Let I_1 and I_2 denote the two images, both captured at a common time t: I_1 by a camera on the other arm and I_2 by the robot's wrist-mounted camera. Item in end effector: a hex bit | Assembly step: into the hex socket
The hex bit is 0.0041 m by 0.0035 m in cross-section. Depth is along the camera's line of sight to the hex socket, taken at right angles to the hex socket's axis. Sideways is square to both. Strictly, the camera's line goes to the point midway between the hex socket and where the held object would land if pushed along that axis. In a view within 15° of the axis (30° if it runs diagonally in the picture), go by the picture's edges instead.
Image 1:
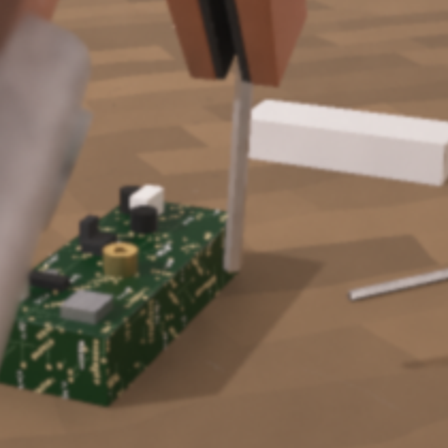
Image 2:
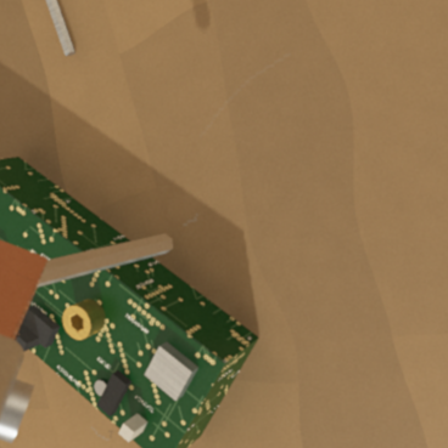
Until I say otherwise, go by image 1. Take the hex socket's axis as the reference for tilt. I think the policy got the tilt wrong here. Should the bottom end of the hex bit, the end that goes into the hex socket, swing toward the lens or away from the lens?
away
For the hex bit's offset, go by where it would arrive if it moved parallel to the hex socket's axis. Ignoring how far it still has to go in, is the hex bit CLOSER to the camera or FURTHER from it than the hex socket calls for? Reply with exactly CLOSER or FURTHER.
CLOSER
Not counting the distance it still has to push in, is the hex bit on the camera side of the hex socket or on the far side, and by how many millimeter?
On the camera side, 27.6 mm.
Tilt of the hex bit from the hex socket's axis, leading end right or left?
left
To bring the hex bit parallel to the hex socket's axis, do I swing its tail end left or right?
left
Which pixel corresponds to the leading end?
(232, 269)
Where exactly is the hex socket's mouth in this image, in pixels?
(120, 249)
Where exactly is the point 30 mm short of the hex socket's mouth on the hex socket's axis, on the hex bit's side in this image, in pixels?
(118, 133)
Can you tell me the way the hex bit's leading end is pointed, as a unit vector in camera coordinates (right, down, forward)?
[-0.03, 0.91, 0.41]
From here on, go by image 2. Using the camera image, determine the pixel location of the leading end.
(166, 243)
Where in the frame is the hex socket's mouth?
(76, 322)
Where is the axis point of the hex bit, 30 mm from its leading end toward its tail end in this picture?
(60, 269)
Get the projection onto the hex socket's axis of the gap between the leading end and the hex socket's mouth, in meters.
0.0066 m
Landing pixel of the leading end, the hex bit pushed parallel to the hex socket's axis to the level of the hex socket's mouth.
(182, 237)
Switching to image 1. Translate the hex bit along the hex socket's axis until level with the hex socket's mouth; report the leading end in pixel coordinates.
(231, 295)
